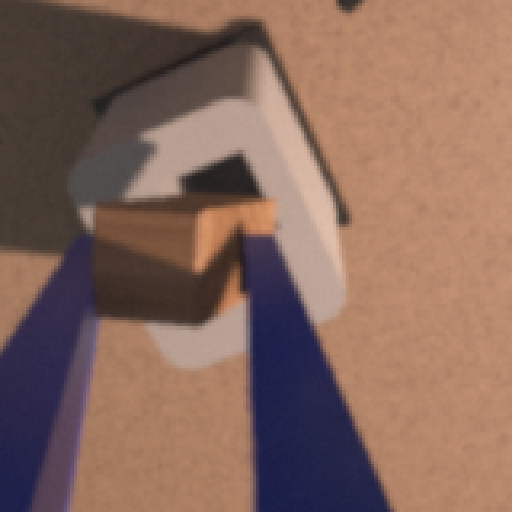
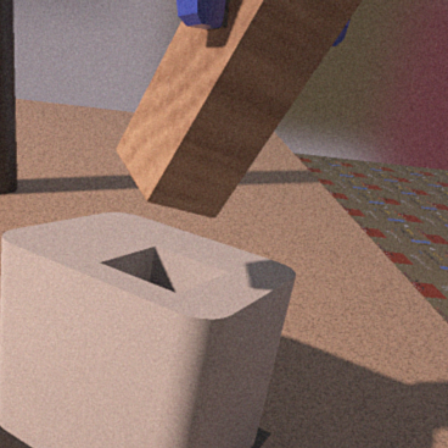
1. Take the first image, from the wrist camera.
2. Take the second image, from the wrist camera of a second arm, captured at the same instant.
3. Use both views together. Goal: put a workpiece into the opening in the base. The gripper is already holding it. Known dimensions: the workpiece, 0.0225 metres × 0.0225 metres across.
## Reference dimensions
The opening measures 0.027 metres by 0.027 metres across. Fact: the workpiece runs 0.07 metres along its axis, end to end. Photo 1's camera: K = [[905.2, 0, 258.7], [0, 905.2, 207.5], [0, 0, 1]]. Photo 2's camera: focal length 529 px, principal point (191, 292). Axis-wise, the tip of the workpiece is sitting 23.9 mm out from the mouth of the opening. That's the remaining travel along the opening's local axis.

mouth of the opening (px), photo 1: (219, 207)
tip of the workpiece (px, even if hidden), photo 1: (233, 238)
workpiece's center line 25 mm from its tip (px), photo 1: (208, 245)
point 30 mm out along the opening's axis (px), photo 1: (212, 253)
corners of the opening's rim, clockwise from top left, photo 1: (157, 185), (242, 149), (280, 228), (198, 261)
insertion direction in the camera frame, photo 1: [0.02, -0.41, 0.91]
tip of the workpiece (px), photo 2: (164, 186)
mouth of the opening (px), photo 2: (165, 267)
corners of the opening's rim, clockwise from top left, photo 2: (98, 262), (155, 246), (227, 272), (178, 294)
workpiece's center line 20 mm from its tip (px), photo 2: (203, 120)
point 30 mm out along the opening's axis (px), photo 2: (181, 162)
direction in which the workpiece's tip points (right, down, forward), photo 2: [-0.50, 0.71, 0.49]
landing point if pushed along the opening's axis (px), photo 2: (152, 270)
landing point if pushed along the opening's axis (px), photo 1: (237, 202)
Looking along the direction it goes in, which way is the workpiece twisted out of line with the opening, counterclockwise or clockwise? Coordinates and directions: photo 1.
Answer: It's twisted 25° clockwise out of line.
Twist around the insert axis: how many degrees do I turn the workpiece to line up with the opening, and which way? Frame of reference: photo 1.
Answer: 25°, counterclockwise
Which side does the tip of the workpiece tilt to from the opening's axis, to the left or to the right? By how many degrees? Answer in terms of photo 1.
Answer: 14° right
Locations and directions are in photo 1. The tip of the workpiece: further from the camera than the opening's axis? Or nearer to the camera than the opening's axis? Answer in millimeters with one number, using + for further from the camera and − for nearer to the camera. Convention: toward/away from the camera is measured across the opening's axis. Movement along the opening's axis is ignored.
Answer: -2.4
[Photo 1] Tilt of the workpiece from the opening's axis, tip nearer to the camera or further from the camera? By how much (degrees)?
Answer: 20° further
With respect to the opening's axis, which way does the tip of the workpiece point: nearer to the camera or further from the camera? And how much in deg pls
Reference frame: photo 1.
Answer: 20° further
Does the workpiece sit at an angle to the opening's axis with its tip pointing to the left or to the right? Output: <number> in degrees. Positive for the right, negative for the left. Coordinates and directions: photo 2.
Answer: -21
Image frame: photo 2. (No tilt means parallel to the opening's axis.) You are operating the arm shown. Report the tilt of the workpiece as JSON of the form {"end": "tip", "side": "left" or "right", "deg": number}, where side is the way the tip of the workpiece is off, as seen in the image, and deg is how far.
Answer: {"end": "tip", "side": "left", "deg": 21}
